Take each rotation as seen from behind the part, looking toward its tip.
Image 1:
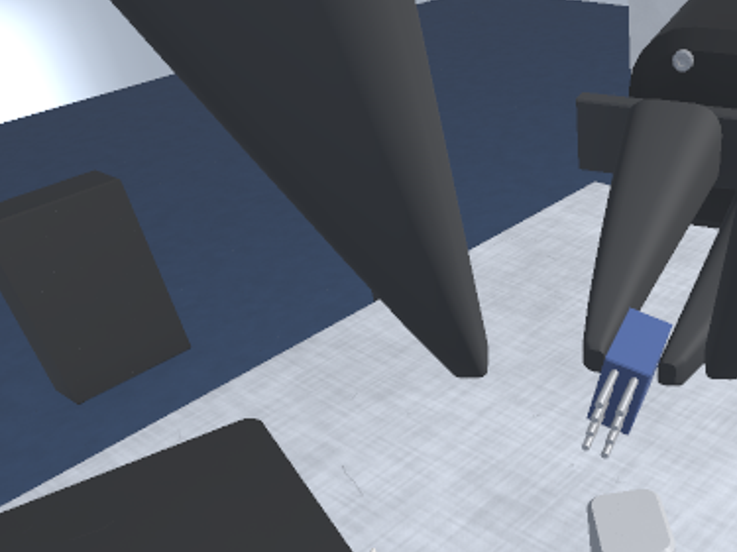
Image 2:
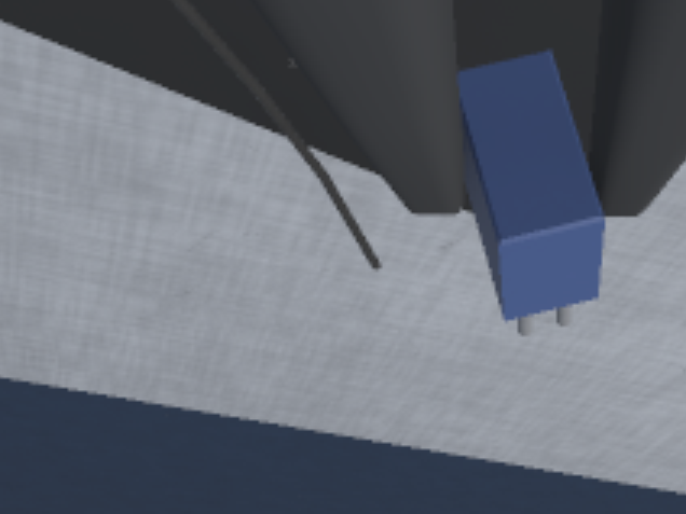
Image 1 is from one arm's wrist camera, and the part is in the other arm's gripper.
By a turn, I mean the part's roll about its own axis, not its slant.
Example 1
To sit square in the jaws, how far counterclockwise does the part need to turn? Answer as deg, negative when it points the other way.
-15
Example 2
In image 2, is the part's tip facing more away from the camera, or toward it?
away
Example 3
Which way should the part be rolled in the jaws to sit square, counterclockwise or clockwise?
clockwise
